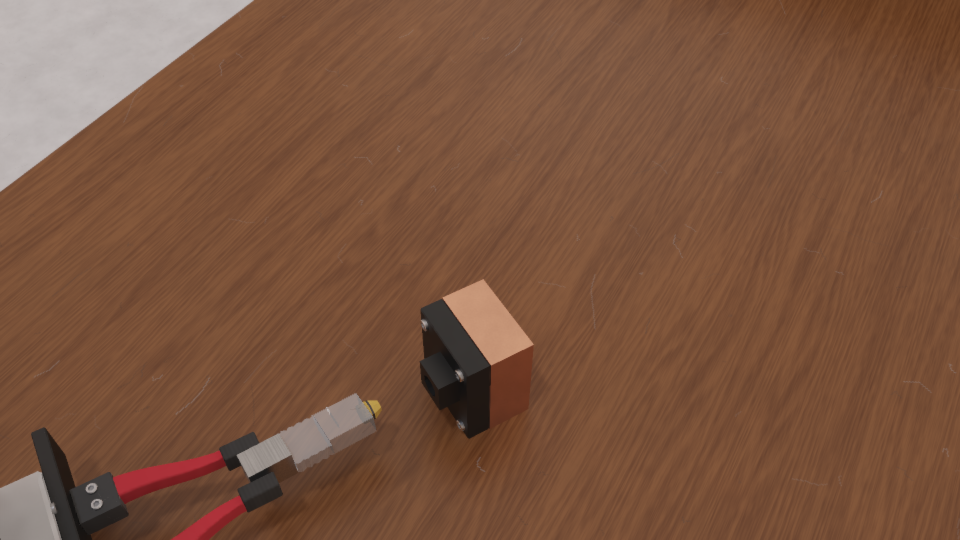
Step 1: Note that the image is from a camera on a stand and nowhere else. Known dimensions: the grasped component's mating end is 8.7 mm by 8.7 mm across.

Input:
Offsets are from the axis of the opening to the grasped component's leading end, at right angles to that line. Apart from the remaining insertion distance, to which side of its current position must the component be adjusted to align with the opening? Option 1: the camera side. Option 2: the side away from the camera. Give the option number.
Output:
1

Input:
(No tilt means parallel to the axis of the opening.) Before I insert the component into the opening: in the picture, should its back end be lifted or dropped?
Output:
Lifted

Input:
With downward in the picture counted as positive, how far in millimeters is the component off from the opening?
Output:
-2.1 mm
